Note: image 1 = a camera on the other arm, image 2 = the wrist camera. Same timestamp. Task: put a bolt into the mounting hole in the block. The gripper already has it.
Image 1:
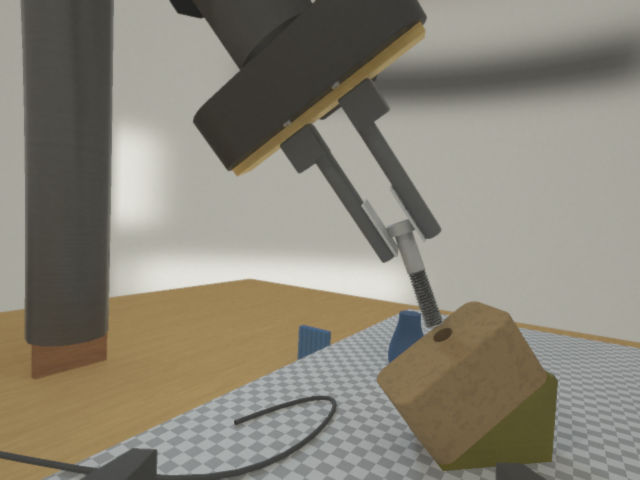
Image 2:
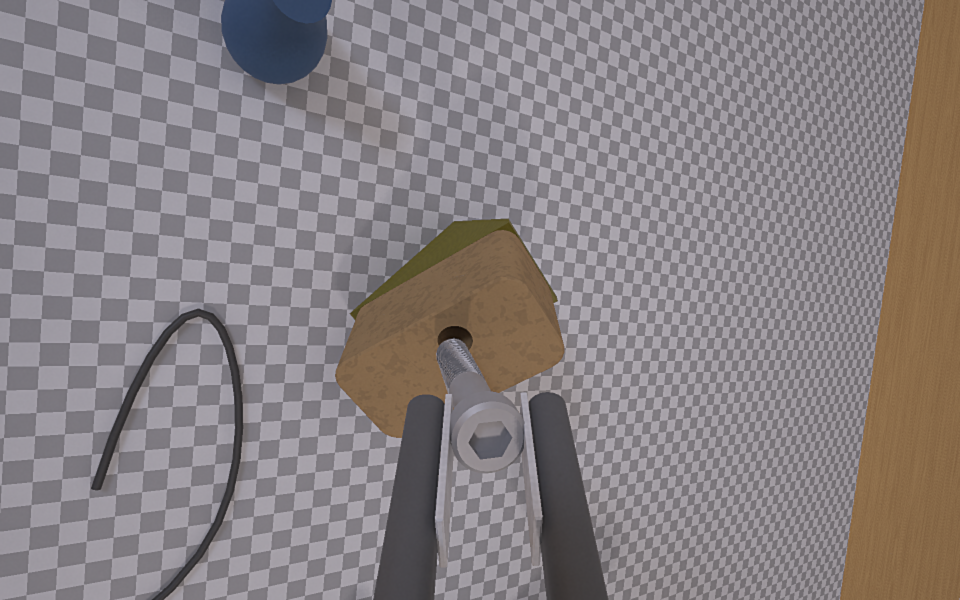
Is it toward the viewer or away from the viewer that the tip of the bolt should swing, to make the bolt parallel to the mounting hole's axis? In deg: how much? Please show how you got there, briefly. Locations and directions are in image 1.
If it were straight, the bolt would be seen about 62° from end-on
It's seen about 75° from end-on
Its rear end leans 75 - 62 = 13° away from the viewer, so its tip points toward the viewer
=> 13° away

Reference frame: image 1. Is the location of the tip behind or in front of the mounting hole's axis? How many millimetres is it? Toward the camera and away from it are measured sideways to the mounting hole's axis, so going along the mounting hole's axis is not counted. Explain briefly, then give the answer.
Image 1: tip at (434, 324), mounting hole at (442, 334)
Image 2: tip at (452, 353), mounting hole at (455, 340)
Let g be the gap along the axis, d the offset away from image 1's camera, and s the offset to the right in image 1
s ≈ -0.8 mm
In image 1 it looks 7.5 mm out along the axis: 0.86 g + 0.5 d = 7.5
In image 2 it looks 4.8 mm out along the axis: 0.55 g - 0.78 d - 0.3 s = 4.8
Solving: g = 8.6 mm, d = 0.2 mm
=> 0.2 mm behind

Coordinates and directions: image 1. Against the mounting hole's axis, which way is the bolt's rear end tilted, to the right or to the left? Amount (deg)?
15° right
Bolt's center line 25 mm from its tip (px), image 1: (421, 287)
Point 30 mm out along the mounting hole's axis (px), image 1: (417, 297)
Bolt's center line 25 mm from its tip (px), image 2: (462, 377)
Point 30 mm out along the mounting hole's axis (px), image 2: (451, 391)
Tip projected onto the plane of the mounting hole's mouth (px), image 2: (453, 340)
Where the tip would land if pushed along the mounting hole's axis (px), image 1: (441, 335)
